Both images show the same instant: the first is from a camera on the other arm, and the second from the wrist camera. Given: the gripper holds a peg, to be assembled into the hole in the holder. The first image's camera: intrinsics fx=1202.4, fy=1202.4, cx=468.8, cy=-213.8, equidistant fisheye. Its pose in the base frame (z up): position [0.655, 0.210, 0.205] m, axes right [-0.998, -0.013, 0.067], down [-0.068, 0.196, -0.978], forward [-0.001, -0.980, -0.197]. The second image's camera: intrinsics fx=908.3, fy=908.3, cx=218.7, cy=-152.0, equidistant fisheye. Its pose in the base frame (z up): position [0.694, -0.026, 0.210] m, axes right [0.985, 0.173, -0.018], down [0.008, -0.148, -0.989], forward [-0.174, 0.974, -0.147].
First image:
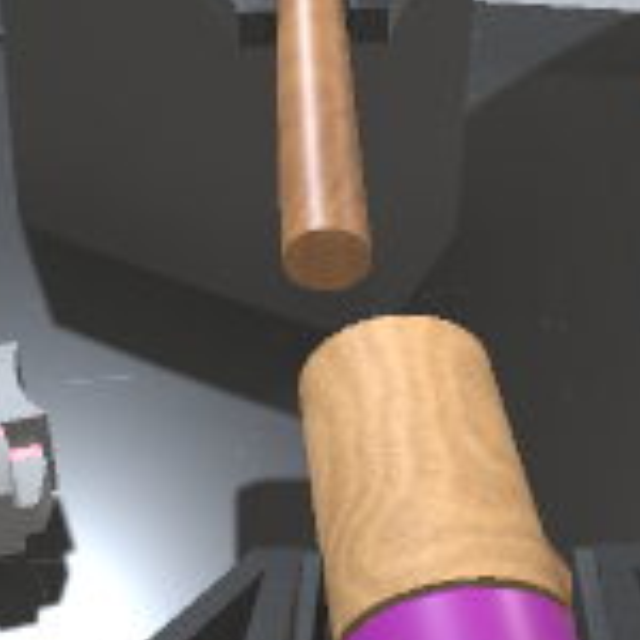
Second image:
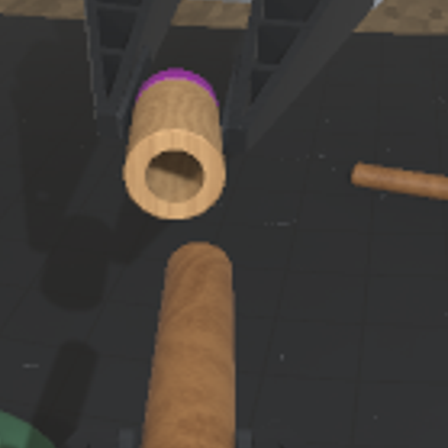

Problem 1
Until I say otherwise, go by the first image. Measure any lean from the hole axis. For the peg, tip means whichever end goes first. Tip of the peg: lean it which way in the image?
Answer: Right

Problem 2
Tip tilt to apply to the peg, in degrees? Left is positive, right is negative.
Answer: -3°

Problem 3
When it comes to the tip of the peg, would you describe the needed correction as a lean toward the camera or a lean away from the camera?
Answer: Toward

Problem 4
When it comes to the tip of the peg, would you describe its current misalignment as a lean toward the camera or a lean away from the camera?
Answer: Away

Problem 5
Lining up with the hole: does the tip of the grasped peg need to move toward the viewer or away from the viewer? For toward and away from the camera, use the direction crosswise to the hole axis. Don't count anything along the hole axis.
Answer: Toward

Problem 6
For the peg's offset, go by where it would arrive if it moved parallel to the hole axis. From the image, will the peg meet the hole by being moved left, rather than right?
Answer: No

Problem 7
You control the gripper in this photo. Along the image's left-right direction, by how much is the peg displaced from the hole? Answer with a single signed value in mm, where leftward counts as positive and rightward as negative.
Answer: +4.8 mm
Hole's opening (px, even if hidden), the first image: (395, 381)
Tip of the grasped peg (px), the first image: (327, 265)
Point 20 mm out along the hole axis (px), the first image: (368, 254)
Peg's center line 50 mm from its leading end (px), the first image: (311, 30)
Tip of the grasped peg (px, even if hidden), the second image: (199, 269)
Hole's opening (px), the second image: (174, 176)
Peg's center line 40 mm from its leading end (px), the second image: (191, 404)
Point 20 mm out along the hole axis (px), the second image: (173, 225)
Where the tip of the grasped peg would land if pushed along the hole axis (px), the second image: (197, 203)
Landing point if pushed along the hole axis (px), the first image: (352, 421)
